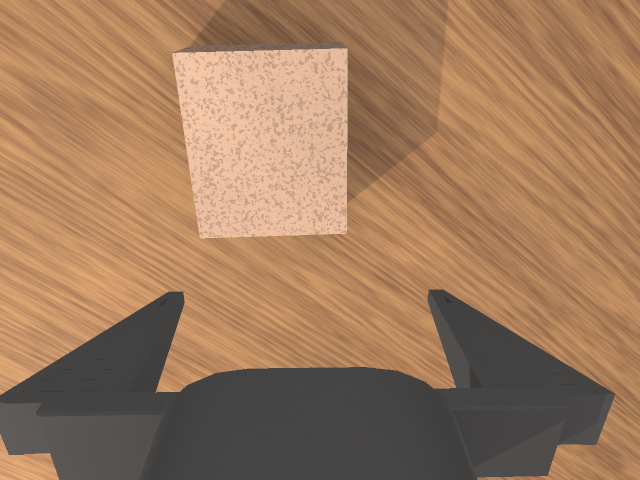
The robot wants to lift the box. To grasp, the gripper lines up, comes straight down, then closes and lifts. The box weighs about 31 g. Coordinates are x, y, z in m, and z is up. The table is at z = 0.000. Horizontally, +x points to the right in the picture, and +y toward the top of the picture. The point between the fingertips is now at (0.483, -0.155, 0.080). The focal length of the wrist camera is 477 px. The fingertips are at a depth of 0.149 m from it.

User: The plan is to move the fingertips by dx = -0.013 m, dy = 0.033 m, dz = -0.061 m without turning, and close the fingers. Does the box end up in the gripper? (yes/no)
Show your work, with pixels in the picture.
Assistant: Open fingertips: (175, 139) and (368, 139)
Their height above the table: 0.018 m
Way in: clear.
The fingers overlap it by 0.010 m from their tips.
Width at the pads: 0.060 m
Once gripped, the pads press on it head-on.
Weight: about 31 g
Center of mass: (269, 141), 0.002 m horizontally from the middle of where it's gripped
The pads can hold that.
Answer: yes

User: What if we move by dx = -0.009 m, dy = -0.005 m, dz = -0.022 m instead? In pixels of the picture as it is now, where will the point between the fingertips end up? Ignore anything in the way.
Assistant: (282, 274)

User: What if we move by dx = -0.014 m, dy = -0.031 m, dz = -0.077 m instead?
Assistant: (277, 263)

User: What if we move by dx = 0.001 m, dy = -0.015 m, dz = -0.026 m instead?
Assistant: (308, 290)
